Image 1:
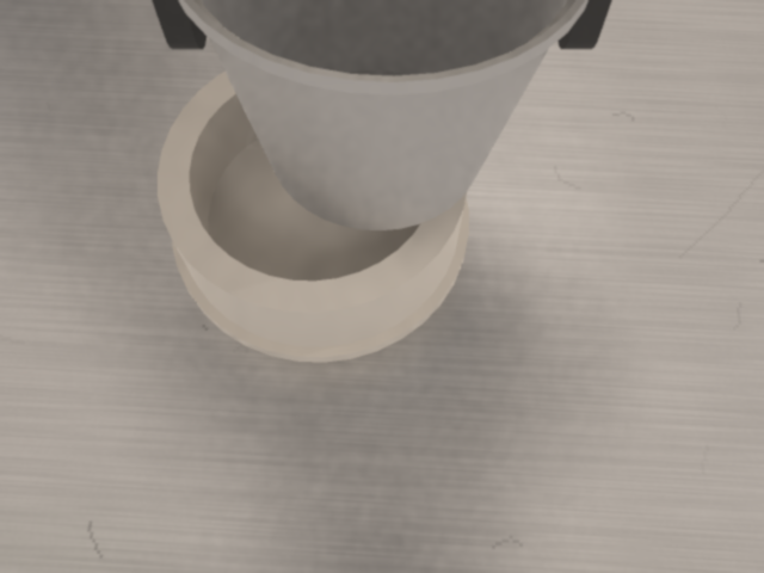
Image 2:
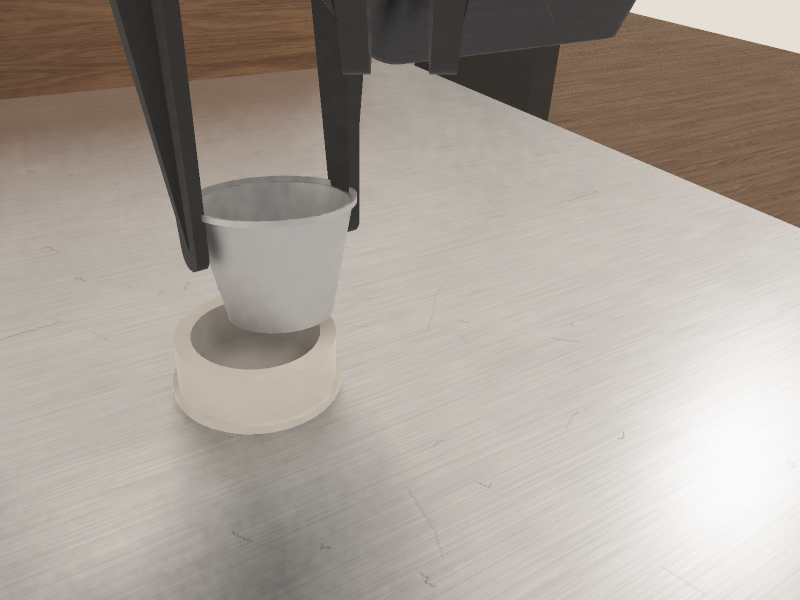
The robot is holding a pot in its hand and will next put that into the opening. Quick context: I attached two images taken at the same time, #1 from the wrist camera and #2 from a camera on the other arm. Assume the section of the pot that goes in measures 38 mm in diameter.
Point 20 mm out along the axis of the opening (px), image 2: (253, 282)
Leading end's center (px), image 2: (281, 310)
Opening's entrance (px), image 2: (256, 331)
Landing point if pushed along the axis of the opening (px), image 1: (376, 156)
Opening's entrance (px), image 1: (313, 167)
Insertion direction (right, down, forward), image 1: [0.00, 0.40, 0.92]
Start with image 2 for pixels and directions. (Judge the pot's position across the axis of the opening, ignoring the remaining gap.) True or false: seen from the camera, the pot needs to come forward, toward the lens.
True
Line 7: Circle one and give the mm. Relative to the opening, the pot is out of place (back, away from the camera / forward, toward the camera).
Back, away from the camera, 7.3 mm
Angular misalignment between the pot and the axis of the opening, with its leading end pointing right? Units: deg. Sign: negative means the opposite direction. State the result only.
2
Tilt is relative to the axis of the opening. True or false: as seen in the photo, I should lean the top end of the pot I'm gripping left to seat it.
False
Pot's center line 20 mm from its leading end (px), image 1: (378, 59)
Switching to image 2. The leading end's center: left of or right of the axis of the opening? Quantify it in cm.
Right, 0.92 cm
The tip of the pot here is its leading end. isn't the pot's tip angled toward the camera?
yes
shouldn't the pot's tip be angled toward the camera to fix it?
no
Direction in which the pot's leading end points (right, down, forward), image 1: [-0.03, 0.52, 0.85]
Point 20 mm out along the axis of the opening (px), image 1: (303, 100)
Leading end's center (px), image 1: (375, 144)
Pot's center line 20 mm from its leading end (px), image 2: (277, 259)
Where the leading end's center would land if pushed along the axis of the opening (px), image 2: (281, 319)
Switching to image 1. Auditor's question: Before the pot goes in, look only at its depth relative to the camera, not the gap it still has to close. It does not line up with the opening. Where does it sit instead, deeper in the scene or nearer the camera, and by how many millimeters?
Deeper in the scene, 1.4 mm
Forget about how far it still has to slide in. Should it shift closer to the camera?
Yes
